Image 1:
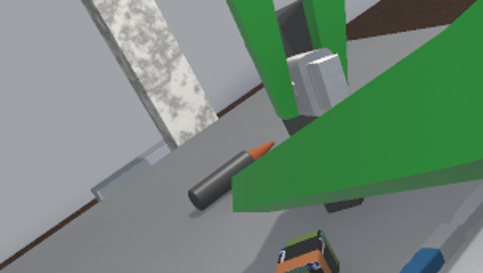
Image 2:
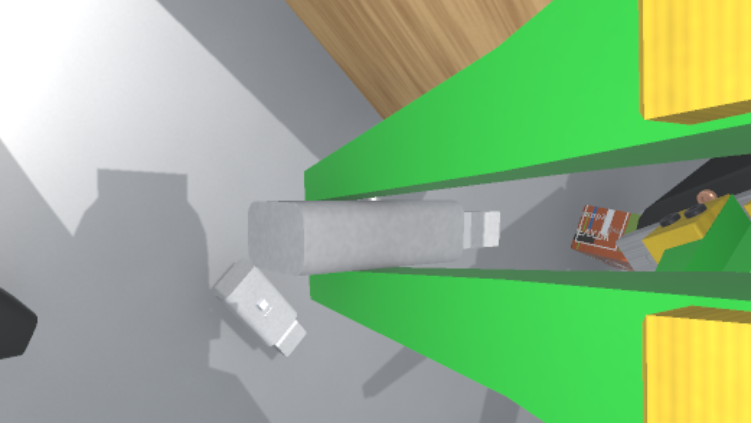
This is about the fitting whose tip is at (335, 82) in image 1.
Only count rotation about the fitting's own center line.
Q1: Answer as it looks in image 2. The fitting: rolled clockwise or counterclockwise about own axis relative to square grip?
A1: Clockwise
